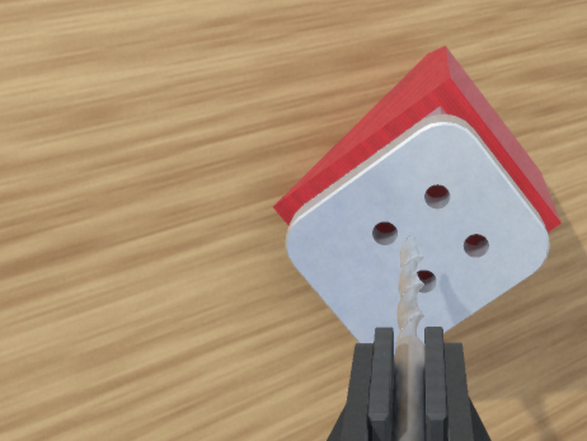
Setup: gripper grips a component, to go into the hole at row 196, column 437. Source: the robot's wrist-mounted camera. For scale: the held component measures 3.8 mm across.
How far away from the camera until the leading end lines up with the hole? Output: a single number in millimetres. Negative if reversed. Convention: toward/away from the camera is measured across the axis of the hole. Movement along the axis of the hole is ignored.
-5
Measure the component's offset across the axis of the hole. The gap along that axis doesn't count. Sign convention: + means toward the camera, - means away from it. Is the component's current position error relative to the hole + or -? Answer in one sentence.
The error is -.
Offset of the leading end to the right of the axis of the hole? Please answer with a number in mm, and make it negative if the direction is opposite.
-4
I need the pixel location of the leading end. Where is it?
(411, 245)
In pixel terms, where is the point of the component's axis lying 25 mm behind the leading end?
(410, 319)
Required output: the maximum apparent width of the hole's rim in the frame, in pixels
26
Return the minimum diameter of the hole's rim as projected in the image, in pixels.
24
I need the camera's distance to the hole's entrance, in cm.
15.7 cm
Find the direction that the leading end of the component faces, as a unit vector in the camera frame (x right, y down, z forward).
[0.03, -0.27, 0.96]
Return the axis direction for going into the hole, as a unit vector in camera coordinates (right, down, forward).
[0.03, -0.27, 0.96]
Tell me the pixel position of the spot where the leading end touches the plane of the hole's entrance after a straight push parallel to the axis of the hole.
(411, 223)
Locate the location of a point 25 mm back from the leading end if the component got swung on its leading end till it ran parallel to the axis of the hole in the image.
(410, 319)
